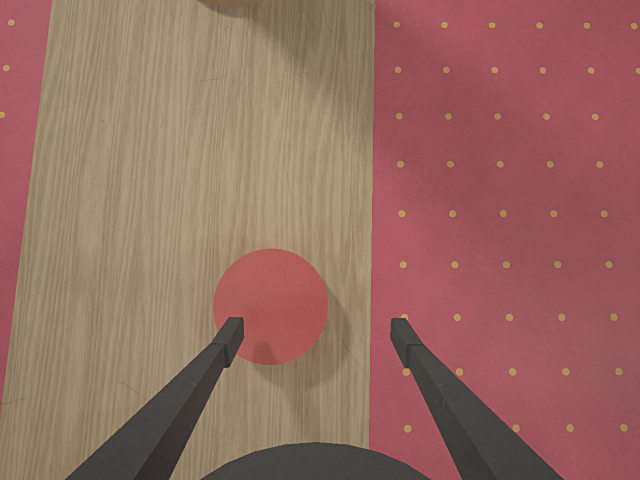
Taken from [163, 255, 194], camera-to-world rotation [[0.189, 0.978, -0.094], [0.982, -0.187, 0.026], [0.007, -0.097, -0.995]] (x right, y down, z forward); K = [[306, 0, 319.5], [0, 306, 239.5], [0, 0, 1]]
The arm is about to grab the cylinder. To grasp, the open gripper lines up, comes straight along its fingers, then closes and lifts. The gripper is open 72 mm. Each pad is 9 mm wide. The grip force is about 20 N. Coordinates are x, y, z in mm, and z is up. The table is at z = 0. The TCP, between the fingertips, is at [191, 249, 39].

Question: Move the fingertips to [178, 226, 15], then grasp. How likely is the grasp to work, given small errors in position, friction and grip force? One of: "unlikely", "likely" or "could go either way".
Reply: likely

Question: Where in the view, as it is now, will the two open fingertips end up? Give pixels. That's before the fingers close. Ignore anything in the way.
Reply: [209, 304] and [335, 305]

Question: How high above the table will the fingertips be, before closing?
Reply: 15 mm
